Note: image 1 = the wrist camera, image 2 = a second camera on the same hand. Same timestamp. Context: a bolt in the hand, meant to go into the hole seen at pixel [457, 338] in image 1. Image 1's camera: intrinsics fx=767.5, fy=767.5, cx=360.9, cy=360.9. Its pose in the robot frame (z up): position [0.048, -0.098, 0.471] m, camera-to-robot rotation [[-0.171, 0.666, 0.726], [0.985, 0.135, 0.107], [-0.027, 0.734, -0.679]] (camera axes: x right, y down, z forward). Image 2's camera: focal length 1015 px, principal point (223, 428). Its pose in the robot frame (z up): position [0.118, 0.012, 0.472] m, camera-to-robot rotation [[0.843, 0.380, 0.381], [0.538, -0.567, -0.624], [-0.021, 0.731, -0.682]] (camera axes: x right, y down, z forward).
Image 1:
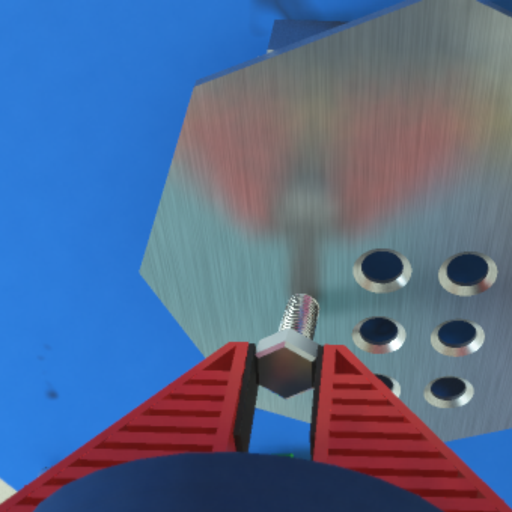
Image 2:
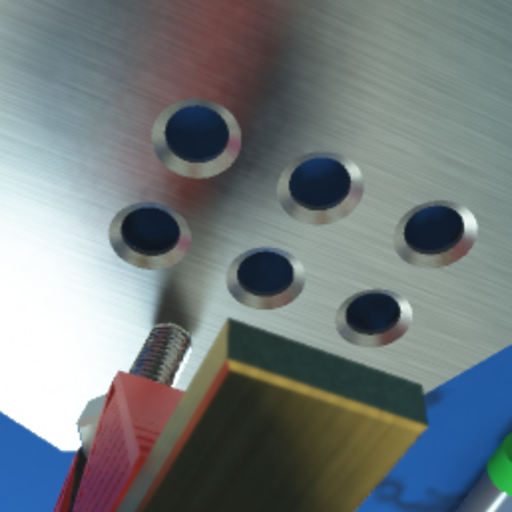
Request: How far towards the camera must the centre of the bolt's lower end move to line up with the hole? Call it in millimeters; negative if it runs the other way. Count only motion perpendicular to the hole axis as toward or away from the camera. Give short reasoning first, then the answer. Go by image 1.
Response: Image 1: tip at (303, 307), hole at (457, 338)
Image 2: tip at (171, 339), hole at (320, 189)
Let g be the gap along the axis, d the offset away from image 1's camera, and s the offset to the right in image 1
s ≈ -36.8 mm
In image 1 it looks -10.0 mm out along the axis: 0.72 g + 0.69 d + 0.1 s = -10.0
In image 2 it looks -27.5 mm across the axis (right is positive): 0.87 d + 0.5 s = -27.5
Solving: g = 1.2 mm, d = -10.5 mm
=> -10.5
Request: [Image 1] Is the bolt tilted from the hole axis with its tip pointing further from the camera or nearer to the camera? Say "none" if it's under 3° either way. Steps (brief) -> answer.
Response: If it were straight, the bolt would be seen about 44° from end-on
It's seen about 29° from end-on
Its tail end leans 44 - 29 = 15° nearer to the camera, so its tip points further from the camera
=> further
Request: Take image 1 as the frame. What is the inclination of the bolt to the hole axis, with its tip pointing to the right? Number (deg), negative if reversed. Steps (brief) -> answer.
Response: Tip at (303, 307)
20 mm back along its center line: (290, 352)
If it were straight, that would be at (295, 371)
The difference has a component of 3.5 px to the left
At about 4.67 px/mm, that's 3.5 / 4.67 = 0.7 mm
Its tail end leans asin(0.7 / 20) = 2° that way, so its tip points to the right
=> 2
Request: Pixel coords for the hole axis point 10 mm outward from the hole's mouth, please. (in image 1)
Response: (459, 368)
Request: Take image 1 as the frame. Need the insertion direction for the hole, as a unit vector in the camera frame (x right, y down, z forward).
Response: [0.03, -0.73, 0.68]
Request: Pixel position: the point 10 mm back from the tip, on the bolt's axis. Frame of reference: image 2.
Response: (153, 375)
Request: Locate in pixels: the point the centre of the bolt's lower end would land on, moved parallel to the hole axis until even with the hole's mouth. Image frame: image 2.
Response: (172, 335)
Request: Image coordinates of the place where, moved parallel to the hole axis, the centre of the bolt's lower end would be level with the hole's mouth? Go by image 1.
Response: (303, 304)
